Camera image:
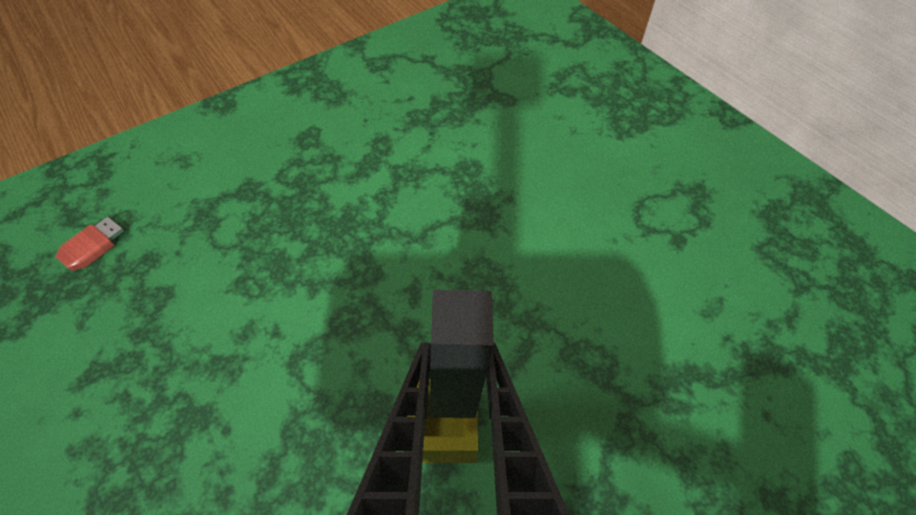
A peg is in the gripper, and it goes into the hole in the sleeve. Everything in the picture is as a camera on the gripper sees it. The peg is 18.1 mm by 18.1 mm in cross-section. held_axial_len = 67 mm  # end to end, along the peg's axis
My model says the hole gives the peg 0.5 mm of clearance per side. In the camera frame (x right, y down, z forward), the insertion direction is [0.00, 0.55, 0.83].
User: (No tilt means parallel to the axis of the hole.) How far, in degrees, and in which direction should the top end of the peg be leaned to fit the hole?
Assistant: 3° to the left
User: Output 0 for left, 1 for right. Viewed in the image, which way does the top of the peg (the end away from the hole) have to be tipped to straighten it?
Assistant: 0
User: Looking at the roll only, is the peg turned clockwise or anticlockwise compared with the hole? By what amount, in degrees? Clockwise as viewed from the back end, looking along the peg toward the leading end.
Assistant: 0°
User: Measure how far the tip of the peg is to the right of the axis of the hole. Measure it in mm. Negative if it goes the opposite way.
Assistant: 5
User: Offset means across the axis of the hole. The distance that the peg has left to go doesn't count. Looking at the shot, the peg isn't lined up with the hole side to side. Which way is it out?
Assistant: Right
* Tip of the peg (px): (452, 395)
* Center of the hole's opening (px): (441, 413)
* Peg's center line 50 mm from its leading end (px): (459, 341)
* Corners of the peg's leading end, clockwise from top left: (430, 373), (474, 374), (475, 418), (429, 417)
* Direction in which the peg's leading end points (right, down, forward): [-0.05, 0.56, 0.83]
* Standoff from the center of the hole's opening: 24 mm
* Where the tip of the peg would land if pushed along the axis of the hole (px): (452, 413)
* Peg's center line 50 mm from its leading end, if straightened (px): (451, 342)
